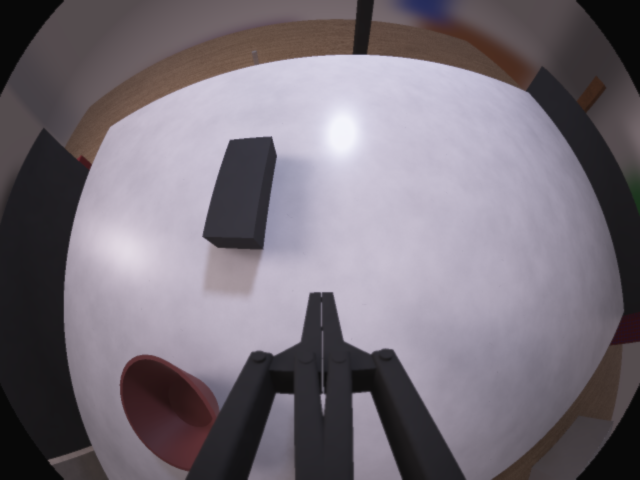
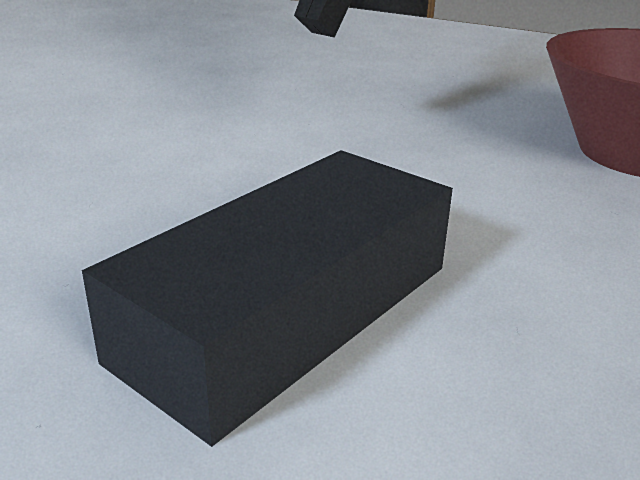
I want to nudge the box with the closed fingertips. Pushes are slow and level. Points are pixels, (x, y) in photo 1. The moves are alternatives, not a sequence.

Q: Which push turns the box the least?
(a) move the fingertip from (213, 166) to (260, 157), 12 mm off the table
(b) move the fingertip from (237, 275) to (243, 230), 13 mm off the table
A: (b)

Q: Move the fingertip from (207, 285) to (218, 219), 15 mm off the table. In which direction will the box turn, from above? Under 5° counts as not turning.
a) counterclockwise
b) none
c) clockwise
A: c

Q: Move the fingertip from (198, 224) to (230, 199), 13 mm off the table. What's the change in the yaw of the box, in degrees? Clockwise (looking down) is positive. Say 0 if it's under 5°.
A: -18

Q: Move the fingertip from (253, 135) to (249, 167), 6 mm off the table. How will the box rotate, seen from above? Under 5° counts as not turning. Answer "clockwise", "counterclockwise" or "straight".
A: straight

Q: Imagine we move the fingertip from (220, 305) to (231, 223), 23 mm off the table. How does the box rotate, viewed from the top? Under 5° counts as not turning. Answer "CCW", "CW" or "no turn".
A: no turn

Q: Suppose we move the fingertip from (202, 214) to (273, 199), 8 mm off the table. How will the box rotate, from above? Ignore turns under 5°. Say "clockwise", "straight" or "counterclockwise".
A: counterclockwise

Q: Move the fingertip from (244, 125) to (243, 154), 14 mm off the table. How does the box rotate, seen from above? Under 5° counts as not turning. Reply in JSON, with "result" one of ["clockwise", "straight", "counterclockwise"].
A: {"result": "straight"}

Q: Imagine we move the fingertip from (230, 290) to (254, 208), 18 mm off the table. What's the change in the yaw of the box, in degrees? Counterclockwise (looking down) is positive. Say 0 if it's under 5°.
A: 12
